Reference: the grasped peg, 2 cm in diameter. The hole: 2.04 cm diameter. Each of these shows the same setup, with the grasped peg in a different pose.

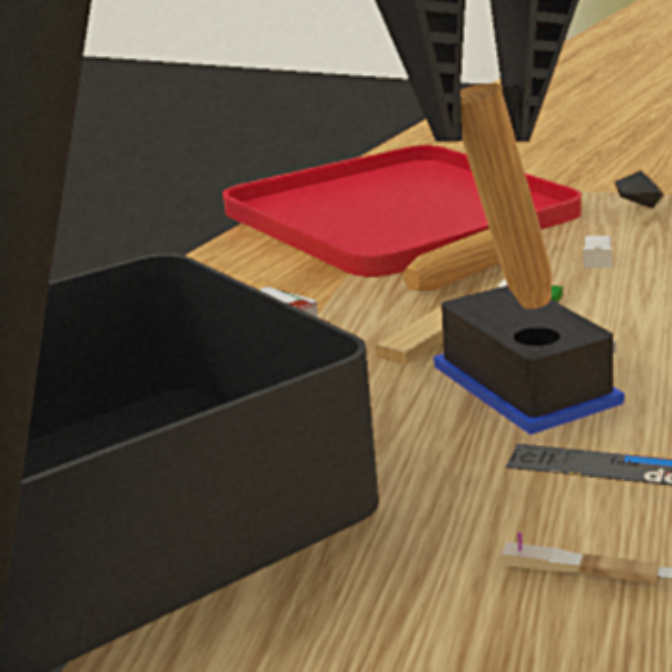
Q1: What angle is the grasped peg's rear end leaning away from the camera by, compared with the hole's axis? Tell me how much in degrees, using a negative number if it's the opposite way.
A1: -5.5
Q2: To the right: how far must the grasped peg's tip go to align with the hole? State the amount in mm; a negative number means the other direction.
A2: -0.1
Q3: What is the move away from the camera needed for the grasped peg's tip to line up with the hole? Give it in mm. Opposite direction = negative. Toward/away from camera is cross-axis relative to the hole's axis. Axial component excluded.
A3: 0.1
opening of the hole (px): (536,336)
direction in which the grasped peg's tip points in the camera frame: [0.25, 0.82, 0.52]

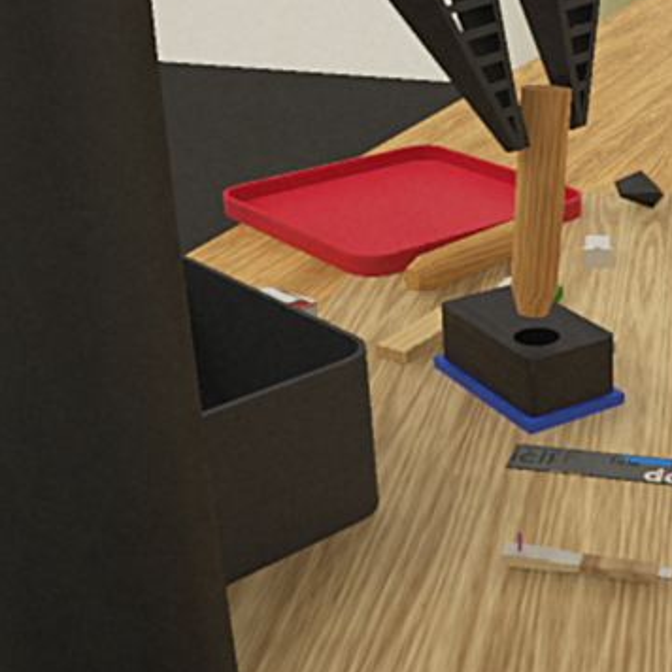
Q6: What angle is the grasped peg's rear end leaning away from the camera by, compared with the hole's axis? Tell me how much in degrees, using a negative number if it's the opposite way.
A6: 5.4
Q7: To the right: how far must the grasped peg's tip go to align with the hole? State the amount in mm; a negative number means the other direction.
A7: 1.5
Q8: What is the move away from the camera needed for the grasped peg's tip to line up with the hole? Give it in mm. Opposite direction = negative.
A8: 1.2
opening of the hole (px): (536,336)
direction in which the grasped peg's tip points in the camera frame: [-0.06, 0.93, 0.36]

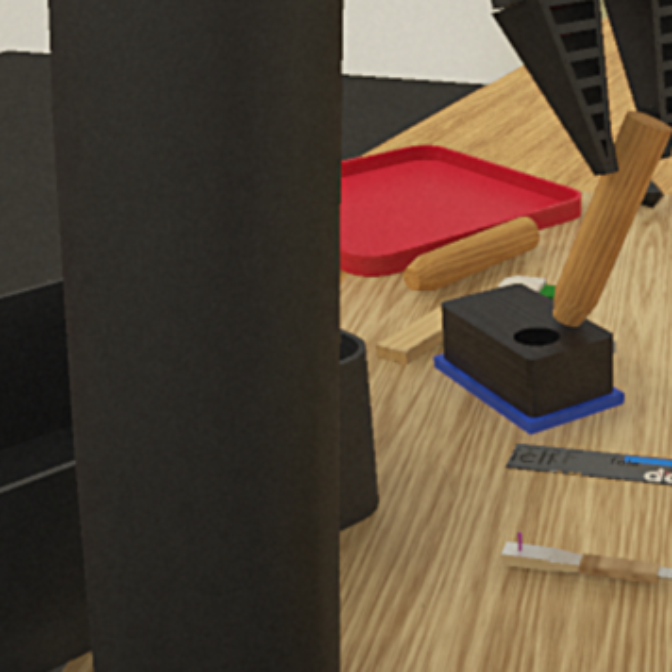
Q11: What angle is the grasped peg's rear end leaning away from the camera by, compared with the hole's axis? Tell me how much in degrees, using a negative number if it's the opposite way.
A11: 0.6
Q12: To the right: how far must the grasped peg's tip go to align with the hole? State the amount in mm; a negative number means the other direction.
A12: -13.0
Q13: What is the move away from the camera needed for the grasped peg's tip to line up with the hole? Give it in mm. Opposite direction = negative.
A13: -12.7
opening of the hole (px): (536,336)
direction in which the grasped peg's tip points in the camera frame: [-0.36, 0.84, 0.41]
